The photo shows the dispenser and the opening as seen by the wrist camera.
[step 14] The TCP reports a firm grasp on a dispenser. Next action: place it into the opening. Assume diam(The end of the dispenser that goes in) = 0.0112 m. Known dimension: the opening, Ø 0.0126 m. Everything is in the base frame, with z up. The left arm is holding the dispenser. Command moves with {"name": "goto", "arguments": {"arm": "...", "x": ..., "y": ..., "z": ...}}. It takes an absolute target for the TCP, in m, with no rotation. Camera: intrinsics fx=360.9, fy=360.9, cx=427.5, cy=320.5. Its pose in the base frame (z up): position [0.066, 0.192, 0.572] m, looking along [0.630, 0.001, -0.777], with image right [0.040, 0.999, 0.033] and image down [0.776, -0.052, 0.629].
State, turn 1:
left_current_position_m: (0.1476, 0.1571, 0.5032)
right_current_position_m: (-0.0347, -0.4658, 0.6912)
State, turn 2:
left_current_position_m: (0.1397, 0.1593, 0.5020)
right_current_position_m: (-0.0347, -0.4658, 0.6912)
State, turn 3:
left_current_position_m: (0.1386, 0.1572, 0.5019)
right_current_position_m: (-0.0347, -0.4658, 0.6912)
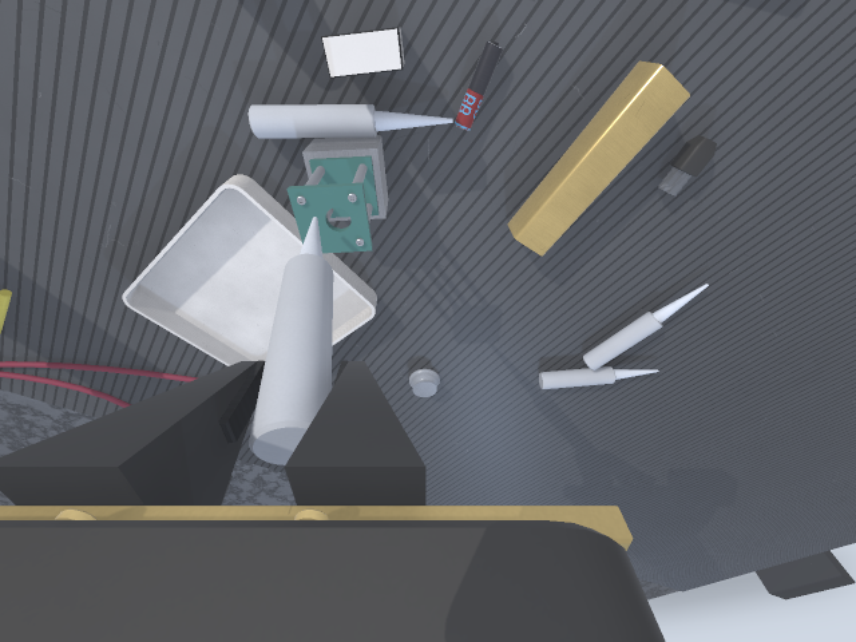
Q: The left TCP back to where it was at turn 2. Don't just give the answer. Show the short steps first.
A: Now at (0.1386, 0.1572, 0.5019)
Move by (0.0011, 0.0021, 0.0001)
x: 0.1386 + 0.0011 = 0.1397
y: 0.1572 + 0.0021 = 0.1593
z: 0.5019 + 0.0001 = 0.5020
So: {"name": "goto", "arguments": {"arm": "left", "x": 0.1397, "y": 0.1593, "z": 0.5020}}
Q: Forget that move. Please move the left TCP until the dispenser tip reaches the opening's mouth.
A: {"name": "goto", "arguments": {"arm": "left", "x": 0.1431, "y": 0.1659, "z": 0.4938}}
